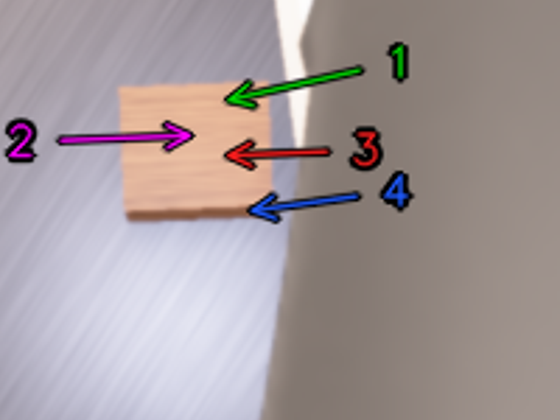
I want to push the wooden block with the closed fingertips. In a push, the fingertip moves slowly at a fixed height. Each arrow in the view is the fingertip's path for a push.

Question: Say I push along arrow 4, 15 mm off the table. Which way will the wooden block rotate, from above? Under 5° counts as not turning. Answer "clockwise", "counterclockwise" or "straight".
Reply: clockwise
